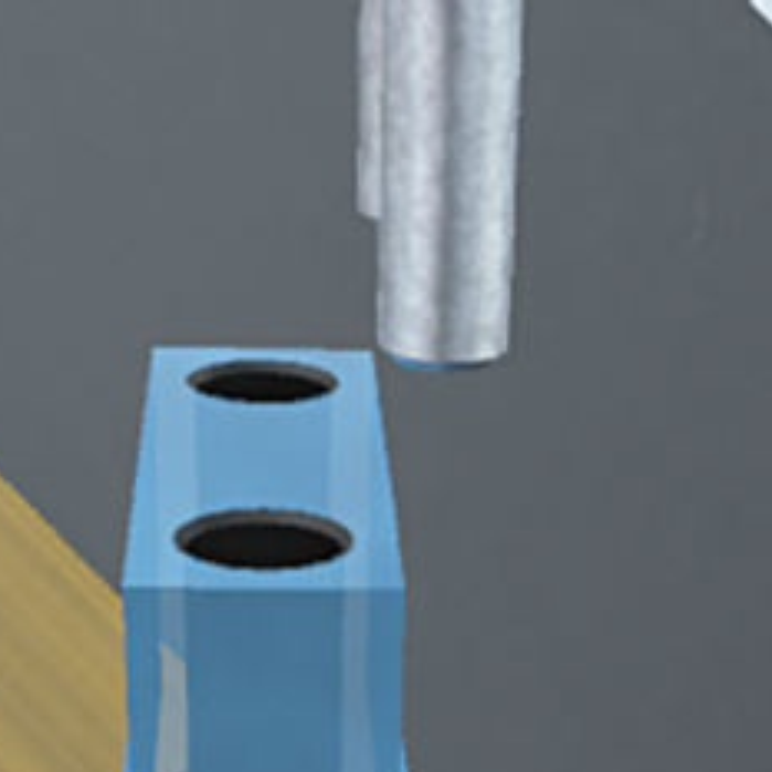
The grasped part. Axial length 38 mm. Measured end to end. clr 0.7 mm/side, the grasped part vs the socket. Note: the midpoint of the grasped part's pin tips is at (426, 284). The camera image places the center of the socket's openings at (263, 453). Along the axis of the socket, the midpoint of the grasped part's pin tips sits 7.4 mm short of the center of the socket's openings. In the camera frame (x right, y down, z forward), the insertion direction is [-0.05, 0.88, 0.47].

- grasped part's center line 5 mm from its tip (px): (429, 146)
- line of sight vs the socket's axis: 71.6°
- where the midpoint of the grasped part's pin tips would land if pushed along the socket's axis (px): (421, 474)
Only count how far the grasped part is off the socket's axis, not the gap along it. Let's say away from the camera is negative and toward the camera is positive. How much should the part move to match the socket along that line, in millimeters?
-2.1 mm
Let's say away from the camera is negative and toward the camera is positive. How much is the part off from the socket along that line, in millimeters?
+2.1 mm
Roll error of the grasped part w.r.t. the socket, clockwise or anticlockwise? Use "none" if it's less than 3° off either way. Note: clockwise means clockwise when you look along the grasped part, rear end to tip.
none
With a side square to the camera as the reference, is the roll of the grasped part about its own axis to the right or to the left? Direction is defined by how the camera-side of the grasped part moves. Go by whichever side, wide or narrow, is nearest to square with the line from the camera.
right
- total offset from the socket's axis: 6.5 mm
